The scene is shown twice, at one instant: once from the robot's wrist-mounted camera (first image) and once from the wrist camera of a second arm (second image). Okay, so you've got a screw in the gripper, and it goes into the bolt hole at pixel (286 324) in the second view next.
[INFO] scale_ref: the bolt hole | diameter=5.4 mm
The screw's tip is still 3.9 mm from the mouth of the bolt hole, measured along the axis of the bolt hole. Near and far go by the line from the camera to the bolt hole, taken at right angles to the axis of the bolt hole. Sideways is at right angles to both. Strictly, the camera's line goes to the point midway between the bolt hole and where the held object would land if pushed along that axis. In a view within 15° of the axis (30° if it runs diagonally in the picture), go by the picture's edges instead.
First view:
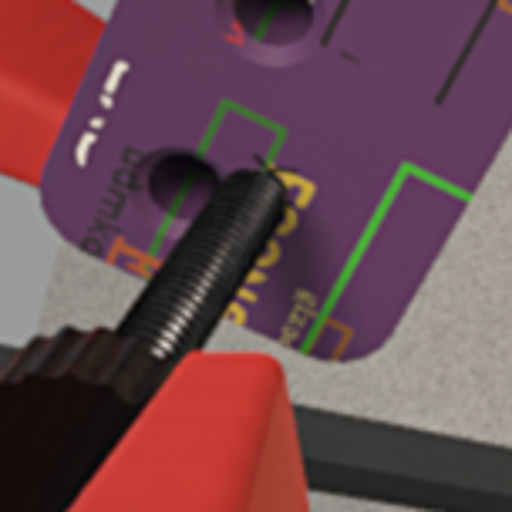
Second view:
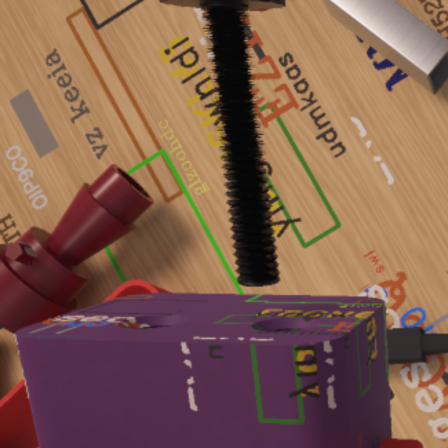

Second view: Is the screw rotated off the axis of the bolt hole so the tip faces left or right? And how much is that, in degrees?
1° right

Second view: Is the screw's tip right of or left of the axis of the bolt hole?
left

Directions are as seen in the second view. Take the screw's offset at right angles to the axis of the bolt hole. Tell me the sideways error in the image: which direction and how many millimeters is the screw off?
Left, 2.5 mm

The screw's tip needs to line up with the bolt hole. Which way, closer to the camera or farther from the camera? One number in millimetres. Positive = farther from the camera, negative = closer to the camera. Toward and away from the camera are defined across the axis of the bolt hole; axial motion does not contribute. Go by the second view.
-5.8

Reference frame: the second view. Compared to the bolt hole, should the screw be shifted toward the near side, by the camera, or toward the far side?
Toward the near side, 5.8 mm.

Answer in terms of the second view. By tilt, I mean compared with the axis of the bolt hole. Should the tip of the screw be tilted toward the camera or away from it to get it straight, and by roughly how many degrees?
Toward the camera, 4°

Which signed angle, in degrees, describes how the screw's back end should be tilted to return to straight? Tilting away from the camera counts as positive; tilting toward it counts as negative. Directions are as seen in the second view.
+4°
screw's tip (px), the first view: [253, 198]
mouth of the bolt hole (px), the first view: [182, 194]
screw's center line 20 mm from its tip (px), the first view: [155, 344]
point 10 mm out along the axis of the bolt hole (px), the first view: [145, 263]
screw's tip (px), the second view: [259, 282]
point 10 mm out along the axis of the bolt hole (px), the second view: [277, 232]
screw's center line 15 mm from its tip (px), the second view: [241, 144]
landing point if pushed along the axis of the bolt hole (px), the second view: [262, 315]
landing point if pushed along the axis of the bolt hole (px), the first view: [265, 173]

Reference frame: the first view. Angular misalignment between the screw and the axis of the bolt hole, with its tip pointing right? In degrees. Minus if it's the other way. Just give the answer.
+5

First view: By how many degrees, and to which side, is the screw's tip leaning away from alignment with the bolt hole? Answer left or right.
5 degrees, right

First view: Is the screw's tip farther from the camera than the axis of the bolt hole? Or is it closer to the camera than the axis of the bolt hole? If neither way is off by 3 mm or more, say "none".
closer
